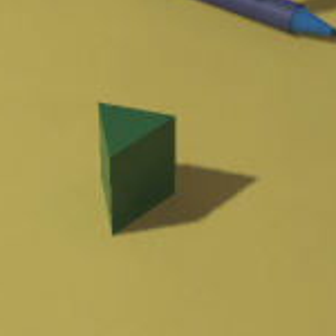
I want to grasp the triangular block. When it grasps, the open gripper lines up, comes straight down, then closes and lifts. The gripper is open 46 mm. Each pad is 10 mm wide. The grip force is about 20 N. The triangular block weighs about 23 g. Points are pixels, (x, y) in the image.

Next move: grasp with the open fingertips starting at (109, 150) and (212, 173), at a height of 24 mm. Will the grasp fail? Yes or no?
Yes
